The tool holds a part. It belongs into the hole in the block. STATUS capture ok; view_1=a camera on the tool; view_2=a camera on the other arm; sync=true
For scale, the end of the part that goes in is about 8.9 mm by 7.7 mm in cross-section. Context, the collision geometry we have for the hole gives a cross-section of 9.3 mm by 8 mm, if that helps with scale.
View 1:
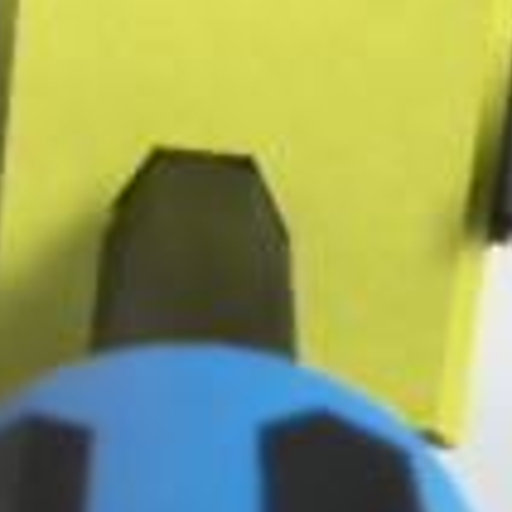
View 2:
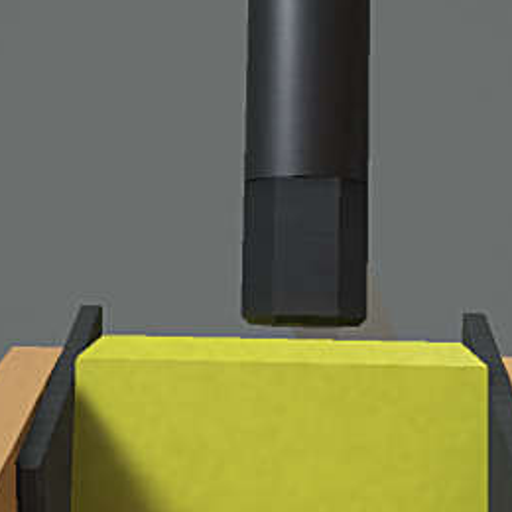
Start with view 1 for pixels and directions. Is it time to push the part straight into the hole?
Yes. It's lined up and straight, so slide it straight in.
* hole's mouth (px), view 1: (194, 231)
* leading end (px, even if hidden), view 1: (196, 239)
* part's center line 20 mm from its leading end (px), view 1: (193, 383)
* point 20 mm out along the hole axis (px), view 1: (191, 373)
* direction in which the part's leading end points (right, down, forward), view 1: [0.03, -0.31, 0.95]
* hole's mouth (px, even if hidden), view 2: (304, 345)
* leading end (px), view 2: (303, 325)
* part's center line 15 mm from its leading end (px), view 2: (307, 115)
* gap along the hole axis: 1.4 mm
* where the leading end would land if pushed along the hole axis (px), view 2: (303, 345)
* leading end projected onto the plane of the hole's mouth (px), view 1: (196, 230)
